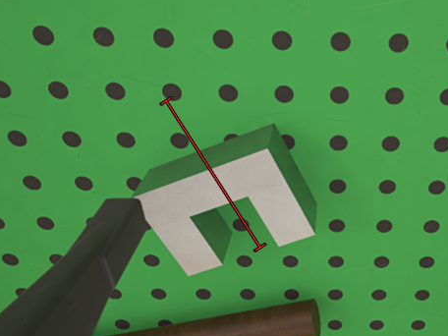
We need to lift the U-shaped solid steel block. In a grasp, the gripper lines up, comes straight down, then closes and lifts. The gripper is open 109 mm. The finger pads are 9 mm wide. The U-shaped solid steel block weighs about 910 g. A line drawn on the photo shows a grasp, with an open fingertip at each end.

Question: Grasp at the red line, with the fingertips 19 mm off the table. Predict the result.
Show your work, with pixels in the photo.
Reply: Open fingertips: (166, 100) and (260, 247)
Way in: clear.
The fingers overlap it by 11 mm from their tips.
Width at the pads: 23 mm
Once gripped, the pads press on it head-on.
Weight: about 910 g
Center of mass: (226, 195), 16 mm horizontally from the middle of where it's gripped
The pads can hold that.
Answer: It's held firmly, and lifts cleanly.
